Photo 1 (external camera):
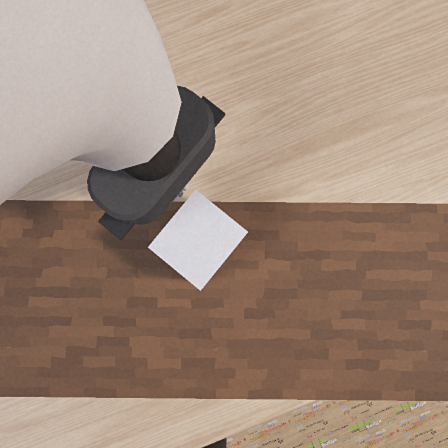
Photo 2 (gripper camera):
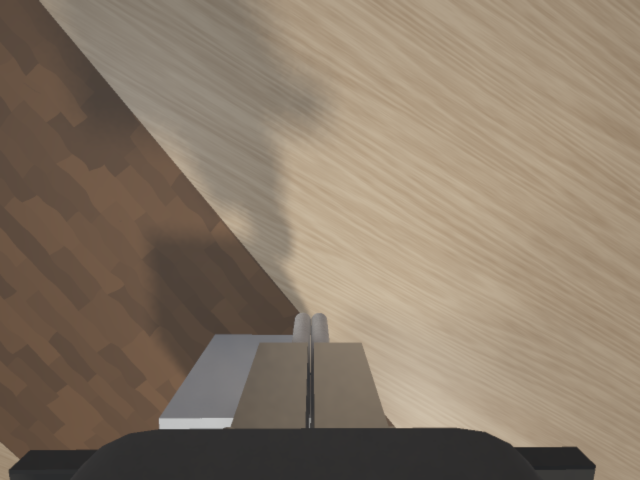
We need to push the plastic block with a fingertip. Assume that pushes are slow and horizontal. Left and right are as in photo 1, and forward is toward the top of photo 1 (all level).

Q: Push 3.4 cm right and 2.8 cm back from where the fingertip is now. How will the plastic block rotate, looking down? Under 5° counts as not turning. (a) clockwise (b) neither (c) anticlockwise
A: a
